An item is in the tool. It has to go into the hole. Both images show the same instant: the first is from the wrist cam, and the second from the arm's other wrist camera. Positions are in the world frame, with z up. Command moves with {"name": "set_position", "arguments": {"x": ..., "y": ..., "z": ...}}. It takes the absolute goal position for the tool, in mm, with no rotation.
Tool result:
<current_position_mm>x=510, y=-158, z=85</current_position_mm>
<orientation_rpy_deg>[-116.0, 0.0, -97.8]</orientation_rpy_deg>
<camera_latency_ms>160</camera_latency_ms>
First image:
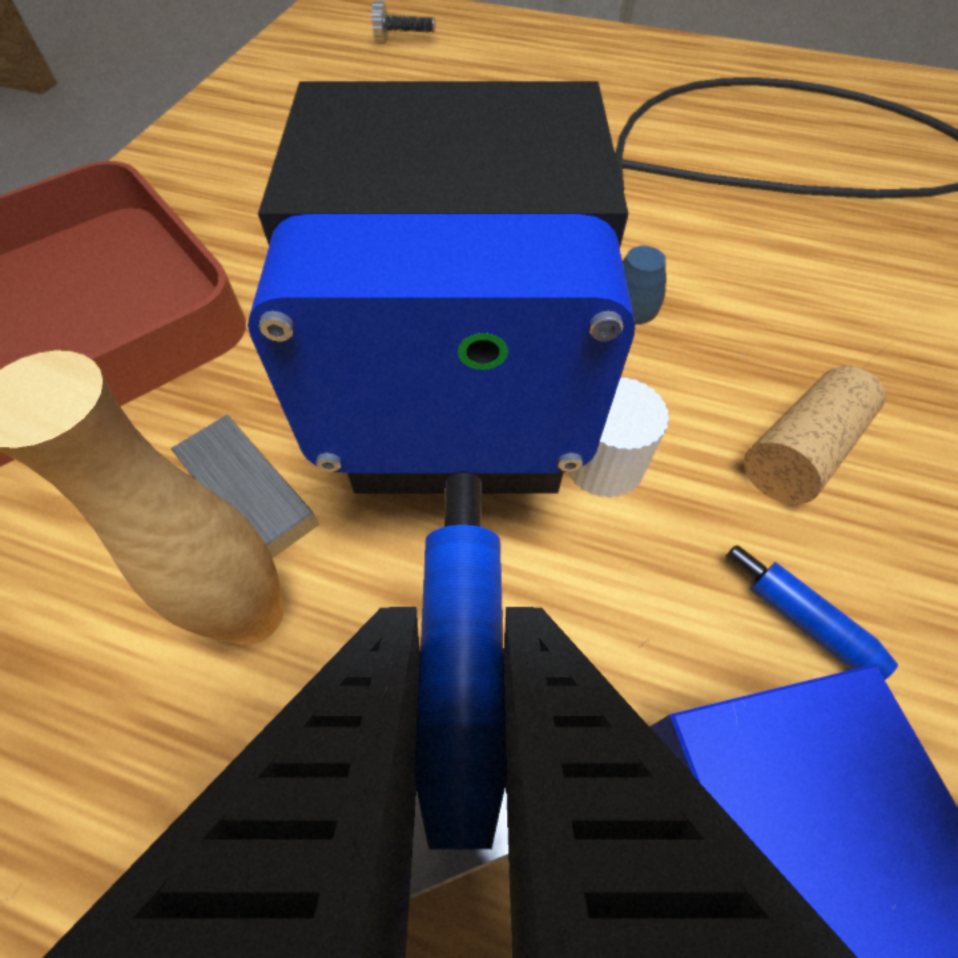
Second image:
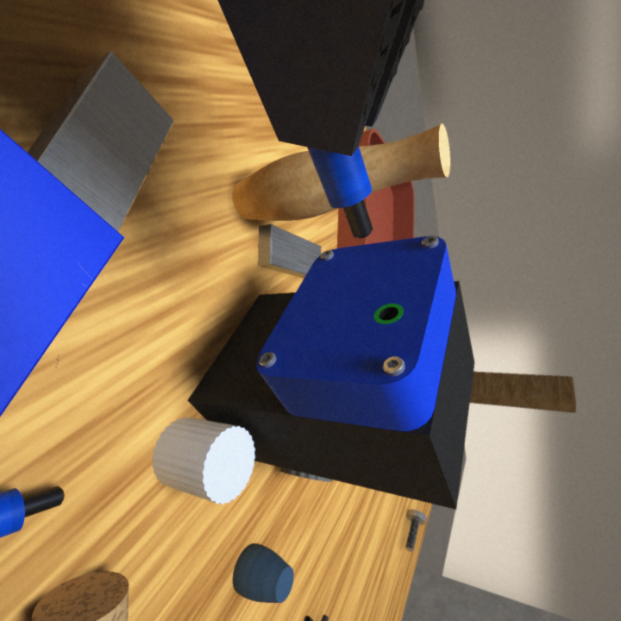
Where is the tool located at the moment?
x=510, y=-158, z=85
